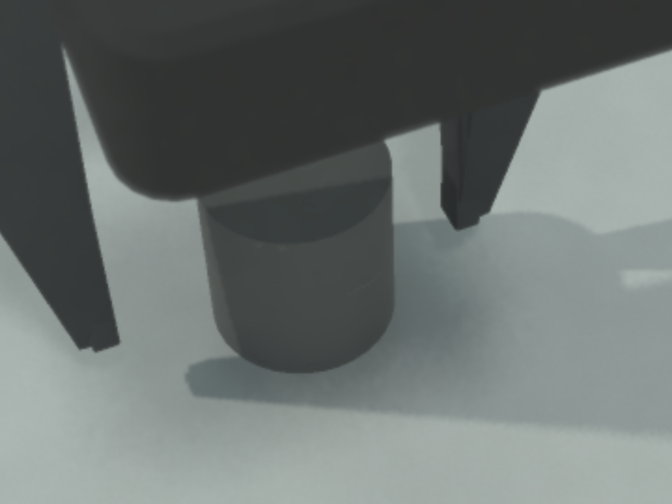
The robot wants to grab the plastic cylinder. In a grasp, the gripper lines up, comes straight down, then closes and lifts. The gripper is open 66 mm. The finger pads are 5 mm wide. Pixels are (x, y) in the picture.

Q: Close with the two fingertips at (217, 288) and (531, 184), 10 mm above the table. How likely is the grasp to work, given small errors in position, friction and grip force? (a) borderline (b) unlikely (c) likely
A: a
